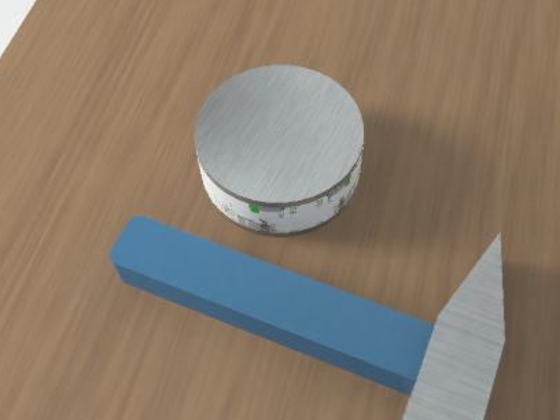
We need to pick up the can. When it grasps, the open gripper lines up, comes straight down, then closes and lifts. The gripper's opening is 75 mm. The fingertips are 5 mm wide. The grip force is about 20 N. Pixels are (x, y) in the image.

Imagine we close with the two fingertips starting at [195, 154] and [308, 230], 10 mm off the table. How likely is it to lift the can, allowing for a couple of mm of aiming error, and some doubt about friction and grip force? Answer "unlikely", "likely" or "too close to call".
too close to call
